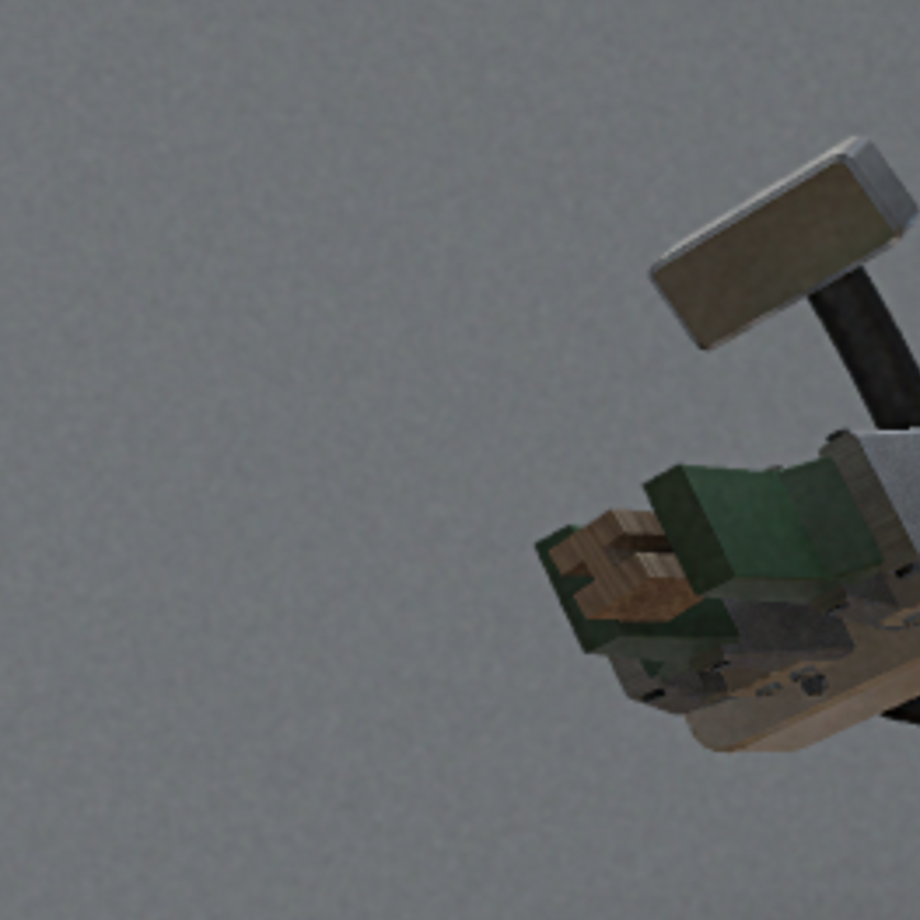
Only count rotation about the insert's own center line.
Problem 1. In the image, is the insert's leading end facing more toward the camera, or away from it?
toward
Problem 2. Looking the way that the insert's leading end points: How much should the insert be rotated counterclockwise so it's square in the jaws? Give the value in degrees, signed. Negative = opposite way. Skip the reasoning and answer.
5
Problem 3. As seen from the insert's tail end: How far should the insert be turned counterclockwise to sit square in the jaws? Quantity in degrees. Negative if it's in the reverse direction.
5
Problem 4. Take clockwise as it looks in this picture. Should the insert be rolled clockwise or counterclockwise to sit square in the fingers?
clockwise
